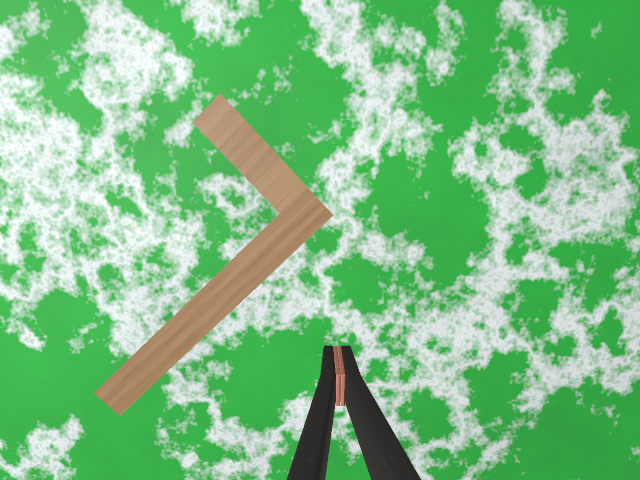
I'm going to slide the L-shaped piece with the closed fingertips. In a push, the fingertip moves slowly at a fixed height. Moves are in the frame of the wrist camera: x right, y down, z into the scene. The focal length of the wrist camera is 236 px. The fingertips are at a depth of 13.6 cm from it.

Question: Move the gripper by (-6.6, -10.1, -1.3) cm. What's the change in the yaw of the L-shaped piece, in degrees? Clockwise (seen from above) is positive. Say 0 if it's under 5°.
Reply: -36
